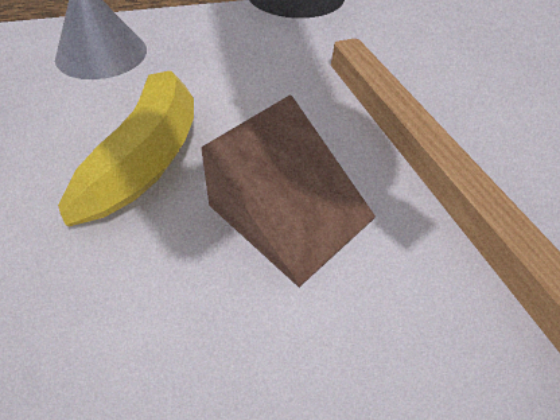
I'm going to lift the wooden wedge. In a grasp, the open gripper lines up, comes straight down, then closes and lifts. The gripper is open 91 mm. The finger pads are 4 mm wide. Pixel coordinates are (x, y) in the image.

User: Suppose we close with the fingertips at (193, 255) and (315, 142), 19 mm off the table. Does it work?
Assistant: Yes
